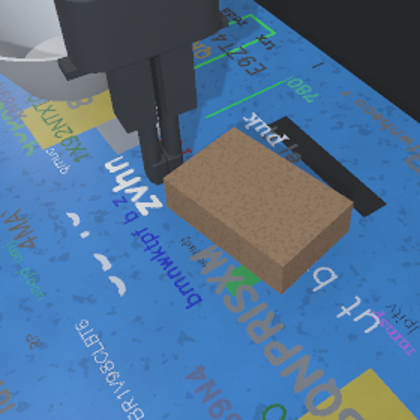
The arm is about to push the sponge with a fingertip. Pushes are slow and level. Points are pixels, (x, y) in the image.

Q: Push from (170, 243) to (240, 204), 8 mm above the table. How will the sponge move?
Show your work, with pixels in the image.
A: In the image, it goes mostly right.
The center of mass is at (255, 204). Projected to the push's height, it's at (255, 210).
The push's line passes above the center of mass.
Pushing right, above the center of mass, turns it clockwise.
Answer: It slides, and turns clockwise by about 25° (seen from above).
